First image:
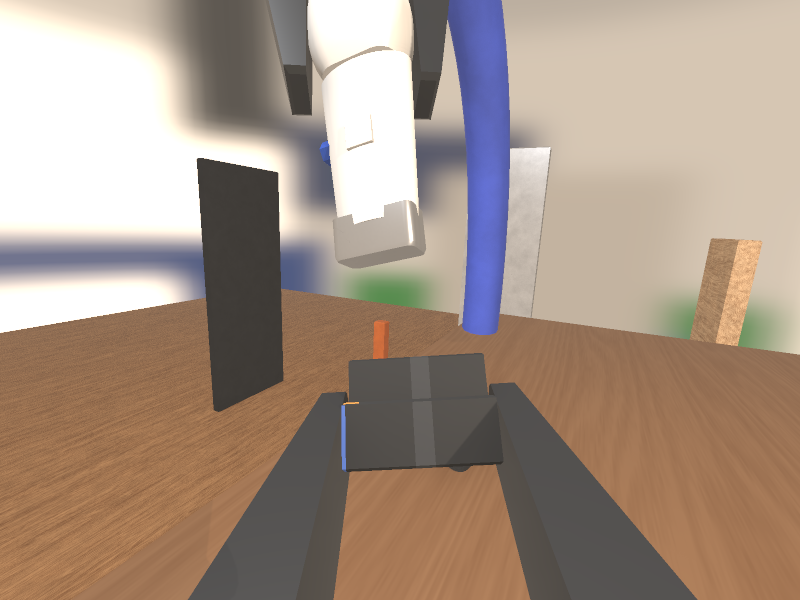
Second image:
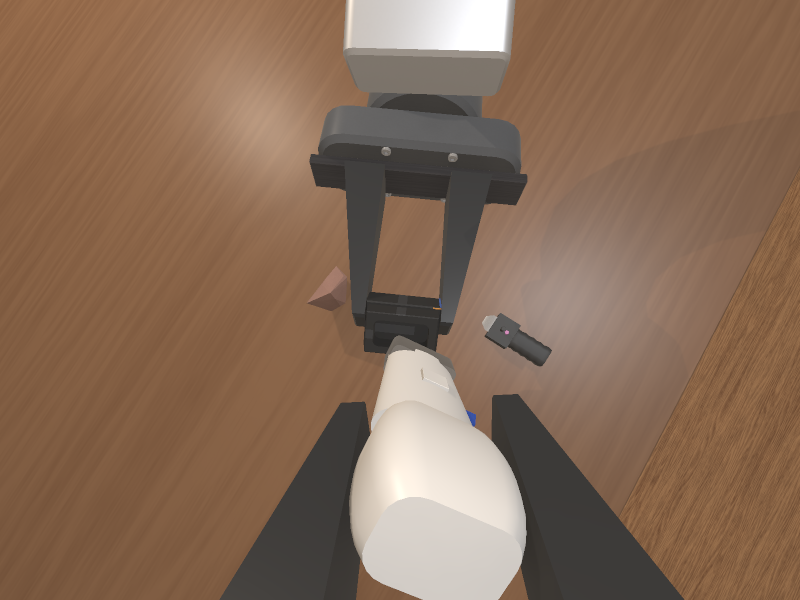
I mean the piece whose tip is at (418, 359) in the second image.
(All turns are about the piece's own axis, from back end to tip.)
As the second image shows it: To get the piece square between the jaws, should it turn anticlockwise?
yes

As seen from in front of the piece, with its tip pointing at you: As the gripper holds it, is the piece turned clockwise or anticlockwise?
anticlockwise

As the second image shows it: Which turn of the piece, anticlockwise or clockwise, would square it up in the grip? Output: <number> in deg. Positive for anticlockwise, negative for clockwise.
30
